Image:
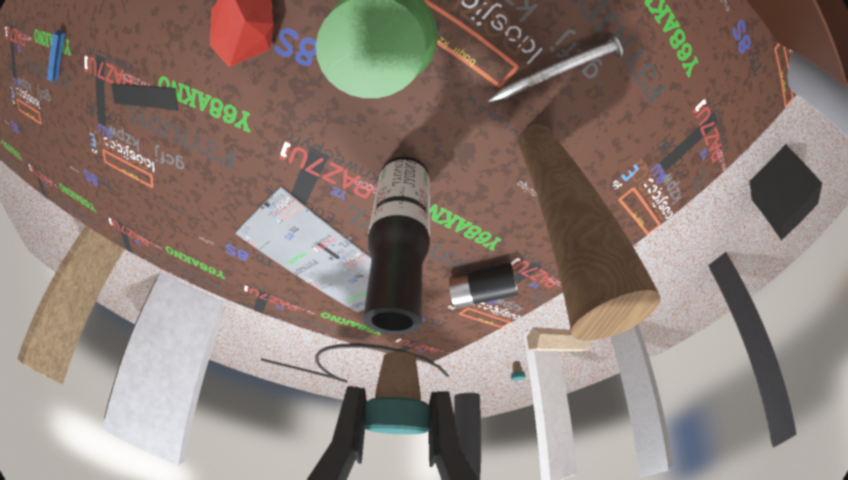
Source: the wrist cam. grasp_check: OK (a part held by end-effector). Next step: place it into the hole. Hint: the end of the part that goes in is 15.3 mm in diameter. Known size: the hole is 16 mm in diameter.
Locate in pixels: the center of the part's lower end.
(399, 357)

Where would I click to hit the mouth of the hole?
(392, 322)

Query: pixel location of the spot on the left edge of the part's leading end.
(383, 356)

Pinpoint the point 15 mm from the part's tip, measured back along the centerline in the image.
(397, 397)

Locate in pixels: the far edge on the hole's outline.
(392, 331)

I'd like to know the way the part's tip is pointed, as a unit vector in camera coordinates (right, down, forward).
[0.01, -0.74, 0.68]

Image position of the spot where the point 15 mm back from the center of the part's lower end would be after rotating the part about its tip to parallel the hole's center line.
(397, 397)

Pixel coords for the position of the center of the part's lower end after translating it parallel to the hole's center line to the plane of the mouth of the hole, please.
(401, 323)

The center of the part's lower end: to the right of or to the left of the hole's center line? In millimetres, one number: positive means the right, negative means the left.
+3

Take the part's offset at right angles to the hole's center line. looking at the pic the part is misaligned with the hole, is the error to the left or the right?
to the right
